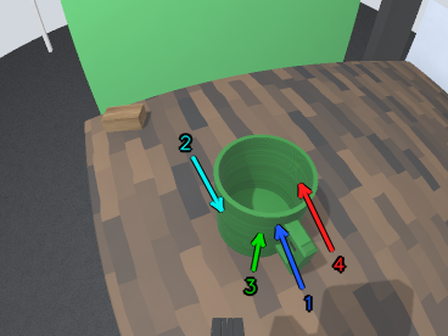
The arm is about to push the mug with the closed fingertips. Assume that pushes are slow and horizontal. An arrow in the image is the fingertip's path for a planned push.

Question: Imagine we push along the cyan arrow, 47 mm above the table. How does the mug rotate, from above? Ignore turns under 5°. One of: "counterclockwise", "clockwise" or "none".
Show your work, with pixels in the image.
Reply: The push goes from [193, 157] to [221, 209].
In the image, it goes mostly down.
The center of mass is at [263, 208]. Projected to the push's height, it's at [265, 199].
The push's line passes left of the center of mass.
Pushing down, left of the center of mass, turns it counterclockwise.
Answer: counterclockwise
